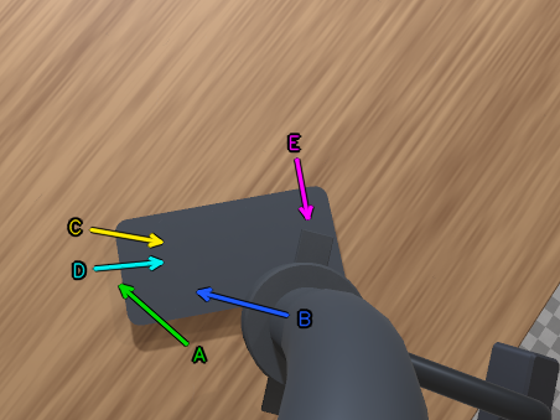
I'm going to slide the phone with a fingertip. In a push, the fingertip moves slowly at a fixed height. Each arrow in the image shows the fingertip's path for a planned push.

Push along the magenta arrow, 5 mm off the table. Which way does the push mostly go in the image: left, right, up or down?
down

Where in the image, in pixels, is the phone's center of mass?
[229, 254]

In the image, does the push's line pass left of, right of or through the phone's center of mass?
Right of it

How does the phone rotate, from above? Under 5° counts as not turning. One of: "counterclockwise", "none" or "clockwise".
clockwise
